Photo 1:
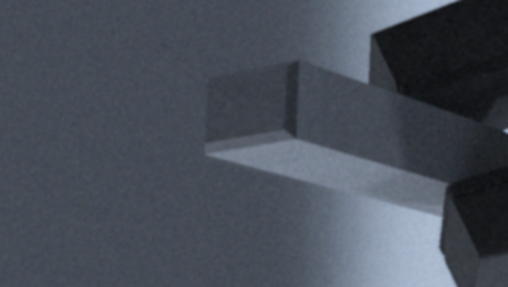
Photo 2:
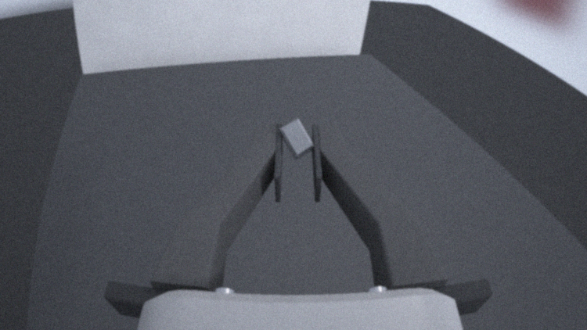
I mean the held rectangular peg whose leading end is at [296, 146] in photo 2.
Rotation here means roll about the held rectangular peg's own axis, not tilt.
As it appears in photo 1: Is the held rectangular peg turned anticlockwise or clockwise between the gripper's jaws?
Clockwise

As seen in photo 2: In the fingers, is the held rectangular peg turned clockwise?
No

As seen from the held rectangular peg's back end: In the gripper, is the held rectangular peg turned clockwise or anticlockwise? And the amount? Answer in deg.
30° anticlockwise
